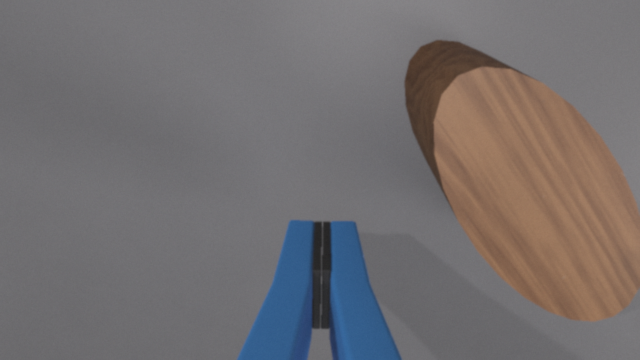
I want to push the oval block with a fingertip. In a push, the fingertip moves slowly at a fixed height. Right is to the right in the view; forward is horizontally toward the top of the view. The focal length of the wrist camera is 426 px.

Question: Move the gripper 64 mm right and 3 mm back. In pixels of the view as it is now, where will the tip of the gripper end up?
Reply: [524, 256]

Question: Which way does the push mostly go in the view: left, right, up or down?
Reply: right

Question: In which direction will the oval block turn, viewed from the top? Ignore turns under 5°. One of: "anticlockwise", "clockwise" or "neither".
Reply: anticlockwise
